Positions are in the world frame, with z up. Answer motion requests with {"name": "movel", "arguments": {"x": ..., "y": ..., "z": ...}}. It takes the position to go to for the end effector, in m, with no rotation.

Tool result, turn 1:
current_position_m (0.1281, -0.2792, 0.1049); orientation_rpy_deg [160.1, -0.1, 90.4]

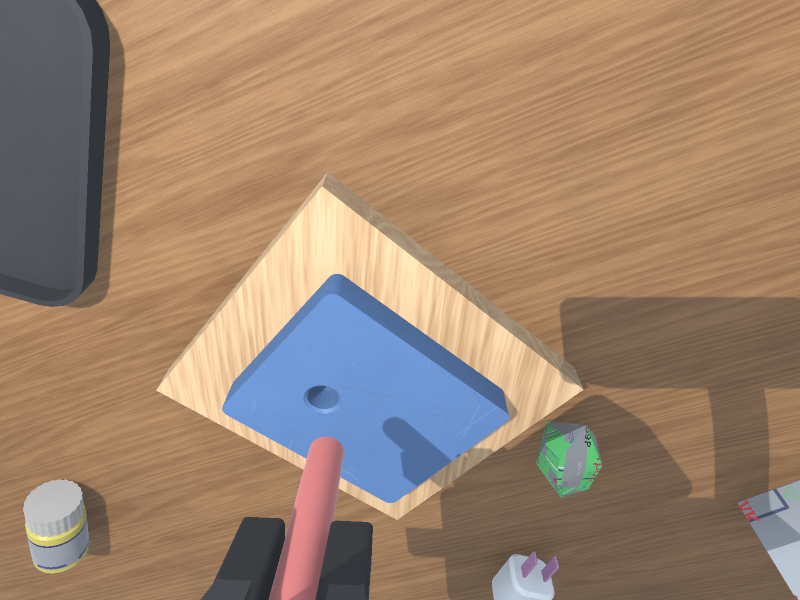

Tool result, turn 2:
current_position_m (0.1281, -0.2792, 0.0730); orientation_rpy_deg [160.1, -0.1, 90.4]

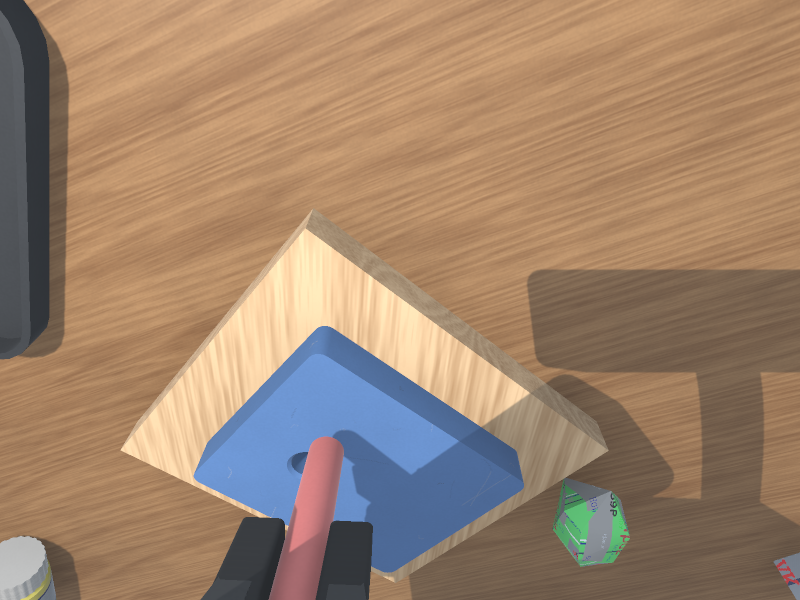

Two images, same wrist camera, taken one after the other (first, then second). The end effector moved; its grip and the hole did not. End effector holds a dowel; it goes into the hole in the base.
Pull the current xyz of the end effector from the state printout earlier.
(0.1281, -0.2792, 0.0730)
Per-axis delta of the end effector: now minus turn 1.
(0.0000, 0.0000, -0.0319)
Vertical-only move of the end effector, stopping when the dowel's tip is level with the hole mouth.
{"name": "movel", "arguments": {"x": 0.1281, "y": -0.2792, "z": 0.0626}}
